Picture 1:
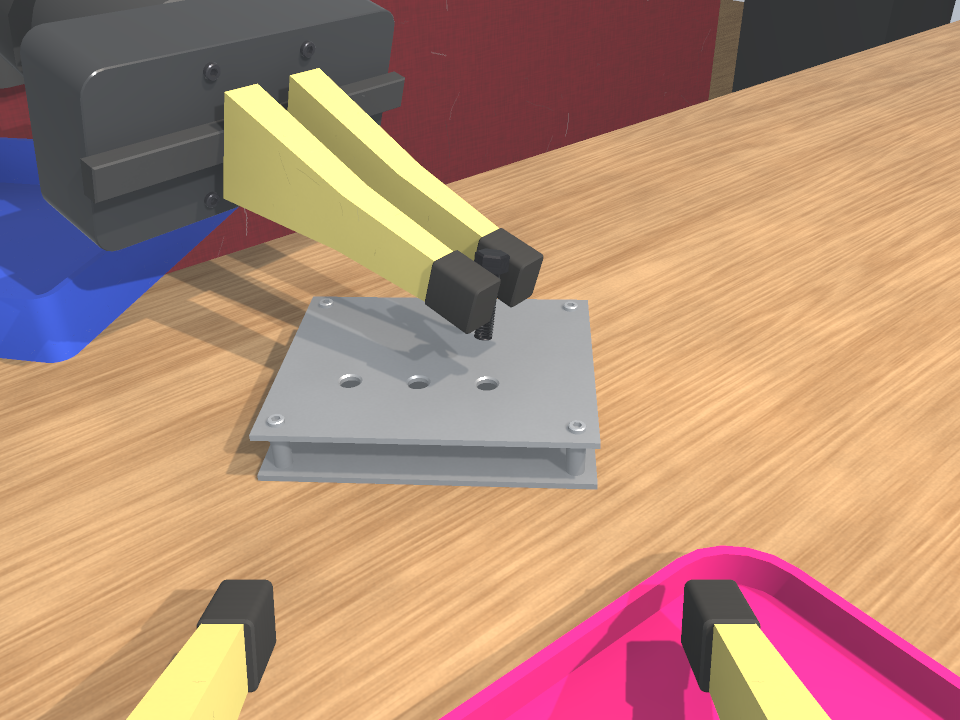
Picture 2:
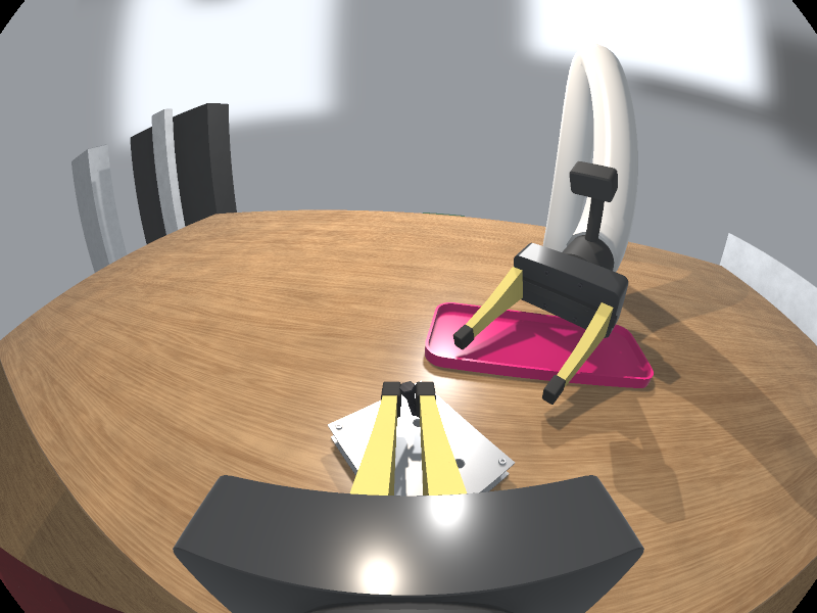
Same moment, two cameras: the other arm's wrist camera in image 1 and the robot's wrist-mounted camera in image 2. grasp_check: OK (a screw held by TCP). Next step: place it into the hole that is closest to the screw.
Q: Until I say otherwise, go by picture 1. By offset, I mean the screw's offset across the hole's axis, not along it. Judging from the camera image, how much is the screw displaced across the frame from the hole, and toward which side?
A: 1 mm toward the left

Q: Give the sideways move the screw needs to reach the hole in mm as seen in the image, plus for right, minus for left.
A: +1 mm

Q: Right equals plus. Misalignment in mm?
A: -1 mm

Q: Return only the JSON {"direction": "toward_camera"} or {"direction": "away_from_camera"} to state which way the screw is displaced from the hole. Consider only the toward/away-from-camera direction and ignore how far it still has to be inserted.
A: {"direction": "away_from_camera"}

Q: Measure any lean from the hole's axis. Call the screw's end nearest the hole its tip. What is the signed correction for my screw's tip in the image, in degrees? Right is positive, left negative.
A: 7°

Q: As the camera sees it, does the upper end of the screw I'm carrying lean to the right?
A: Yes

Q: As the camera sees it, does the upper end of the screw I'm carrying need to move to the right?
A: No

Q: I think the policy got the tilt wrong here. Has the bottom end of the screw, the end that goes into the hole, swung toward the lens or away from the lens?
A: toward

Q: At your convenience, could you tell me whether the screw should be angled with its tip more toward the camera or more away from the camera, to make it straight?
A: Away

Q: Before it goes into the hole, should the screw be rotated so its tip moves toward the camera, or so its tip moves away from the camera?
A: It should be rotated so its tip moves away from the camera.
